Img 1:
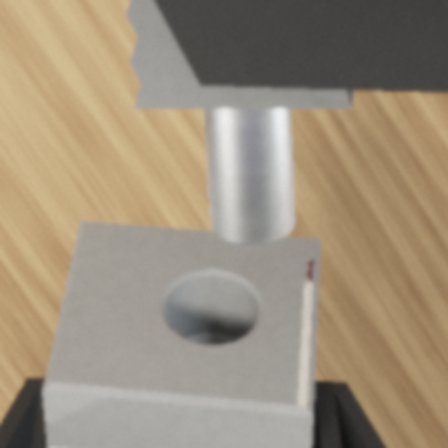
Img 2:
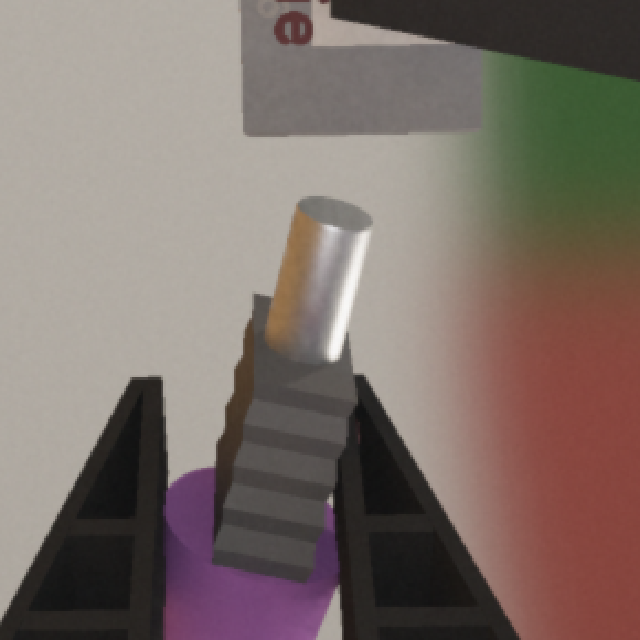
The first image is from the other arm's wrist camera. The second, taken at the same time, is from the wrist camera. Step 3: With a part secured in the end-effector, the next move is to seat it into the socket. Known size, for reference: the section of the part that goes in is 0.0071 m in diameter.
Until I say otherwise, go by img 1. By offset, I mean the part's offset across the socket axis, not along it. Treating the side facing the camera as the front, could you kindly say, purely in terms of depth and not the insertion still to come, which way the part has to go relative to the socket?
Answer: Toward the front
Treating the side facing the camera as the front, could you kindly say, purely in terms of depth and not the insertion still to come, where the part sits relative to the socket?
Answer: Behind it
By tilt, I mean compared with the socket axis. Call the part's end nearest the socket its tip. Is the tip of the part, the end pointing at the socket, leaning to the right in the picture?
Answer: Yes
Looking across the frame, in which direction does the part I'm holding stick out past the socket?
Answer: To the right.
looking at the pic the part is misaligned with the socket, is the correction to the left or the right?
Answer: to the left
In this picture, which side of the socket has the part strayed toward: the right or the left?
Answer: It has strayed toward the right.
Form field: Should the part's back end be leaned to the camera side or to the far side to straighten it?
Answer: The back end should be leaned 14° to the camera side.
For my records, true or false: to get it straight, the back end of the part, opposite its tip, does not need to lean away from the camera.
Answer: True
